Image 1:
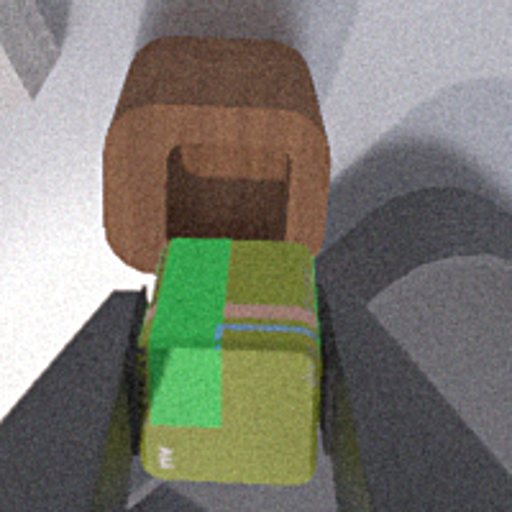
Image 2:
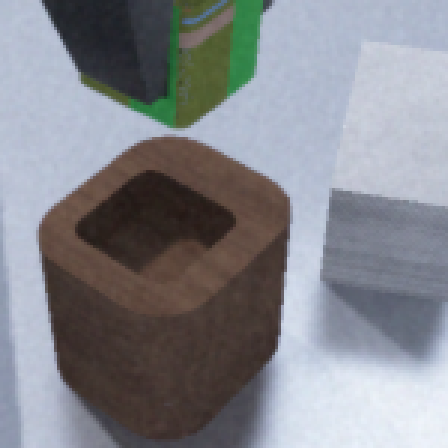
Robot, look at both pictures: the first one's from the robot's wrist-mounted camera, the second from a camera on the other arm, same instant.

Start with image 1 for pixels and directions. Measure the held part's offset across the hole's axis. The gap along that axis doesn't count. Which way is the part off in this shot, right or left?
It's off to the right.
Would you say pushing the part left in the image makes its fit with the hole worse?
No
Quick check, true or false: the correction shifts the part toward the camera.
False
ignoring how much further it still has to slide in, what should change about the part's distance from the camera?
make it farther
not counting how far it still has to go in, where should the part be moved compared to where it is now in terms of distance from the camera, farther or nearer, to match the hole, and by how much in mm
farther, 5 mm
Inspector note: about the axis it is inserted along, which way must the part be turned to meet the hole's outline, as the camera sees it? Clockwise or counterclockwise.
clockwise
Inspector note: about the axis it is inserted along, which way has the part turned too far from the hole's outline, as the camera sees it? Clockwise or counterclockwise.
counterclockwise
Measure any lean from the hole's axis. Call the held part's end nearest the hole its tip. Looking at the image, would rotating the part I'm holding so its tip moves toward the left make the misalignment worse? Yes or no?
No
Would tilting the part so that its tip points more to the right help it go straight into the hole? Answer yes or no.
no
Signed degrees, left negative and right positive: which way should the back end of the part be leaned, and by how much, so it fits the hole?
+3.2°
